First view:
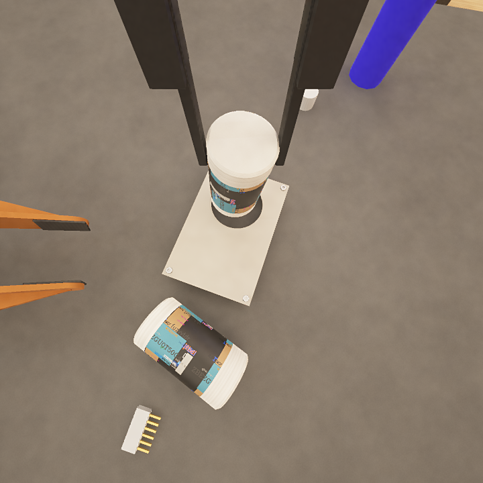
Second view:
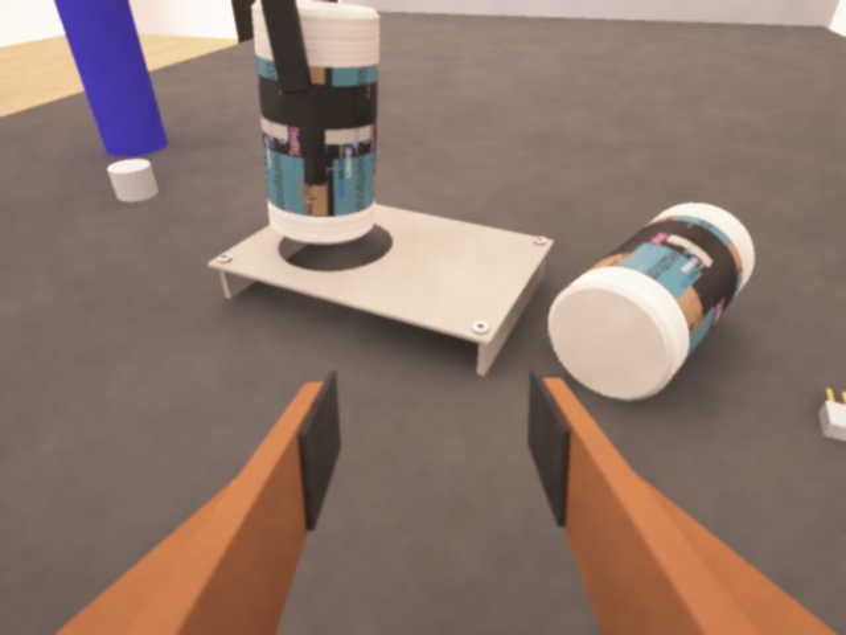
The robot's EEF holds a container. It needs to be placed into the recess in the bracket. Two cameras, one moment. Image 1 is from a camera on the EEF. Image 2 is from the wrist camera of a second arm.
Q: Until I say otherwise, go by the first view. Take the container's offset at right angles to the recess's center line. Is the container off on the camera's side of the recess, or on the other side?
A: the other side
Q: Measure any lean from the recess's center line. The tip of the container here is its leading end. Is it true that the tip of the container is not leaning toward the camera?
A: Yes
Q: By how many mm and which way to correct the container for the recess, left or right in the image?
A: 4 mm right
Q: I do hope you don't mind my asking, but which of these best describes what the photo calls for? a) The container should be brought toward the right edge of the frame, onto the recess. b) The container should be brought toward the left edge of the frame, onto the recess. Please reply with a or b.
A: a
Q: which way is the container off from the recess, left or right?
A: left
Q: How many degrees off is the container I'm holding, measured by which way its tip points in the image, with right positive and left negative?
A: -3.3°
